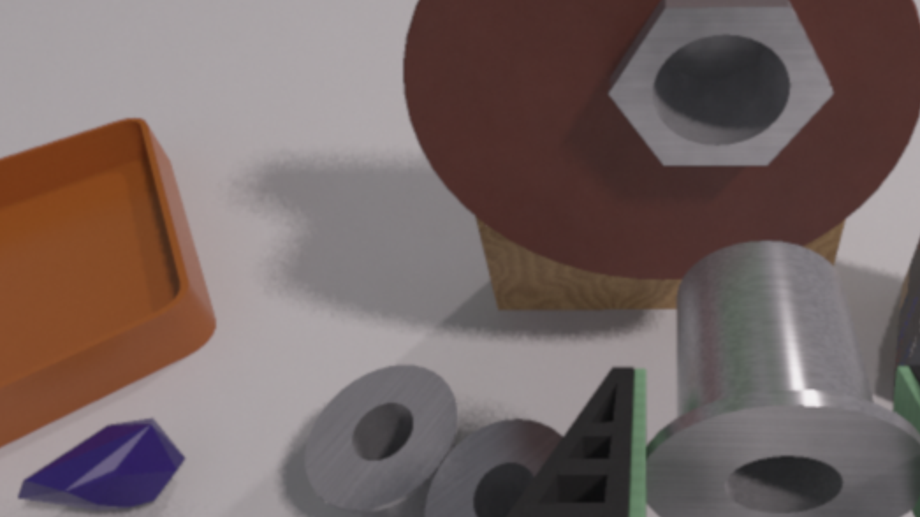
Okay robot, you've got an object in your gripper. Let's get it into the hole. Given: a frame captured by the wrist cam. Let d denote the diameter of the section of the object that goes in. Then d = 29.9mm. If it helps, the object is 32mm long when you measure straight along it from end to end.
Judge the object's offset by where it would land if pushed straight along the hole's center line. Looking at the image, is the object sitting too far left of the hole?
No

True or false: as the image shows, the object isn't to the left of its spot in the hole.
True

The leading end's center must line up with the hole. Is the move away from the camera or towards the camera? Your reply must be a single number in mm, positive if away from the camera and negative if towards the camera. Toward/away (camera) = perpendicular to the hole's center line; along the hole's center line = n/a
-14

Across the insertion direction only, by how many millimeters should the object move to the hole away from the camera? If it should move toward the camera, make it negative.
-14 mm

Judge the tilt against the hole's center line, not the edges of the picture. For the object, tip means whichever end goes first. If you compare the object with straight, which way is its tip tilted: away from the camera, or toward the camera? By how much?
Away from the camera, 3 degrees

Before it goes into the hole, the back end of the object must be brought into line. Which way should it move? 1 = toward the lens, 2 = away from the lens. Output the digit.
2

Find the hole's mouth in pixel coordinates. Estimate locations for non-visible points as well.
(721, 93)

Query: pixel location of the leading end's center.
(759, 299)

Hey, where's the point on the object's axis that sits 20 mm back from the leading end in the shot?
(772, 403)

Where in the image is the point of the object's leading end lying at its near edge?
(751, 241)

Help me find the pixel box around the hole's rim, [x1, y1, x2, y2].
[653, 35, 790, 145]

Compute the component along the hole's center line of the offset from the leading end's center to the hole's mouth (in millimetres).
44

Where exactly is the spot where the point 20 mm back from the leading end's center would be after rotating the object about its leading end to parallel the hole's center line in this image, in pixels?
(775, 407)

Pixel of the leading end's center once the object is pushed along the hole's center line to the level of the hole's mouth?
(735, 141)

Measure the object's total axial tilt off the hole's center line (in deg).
4
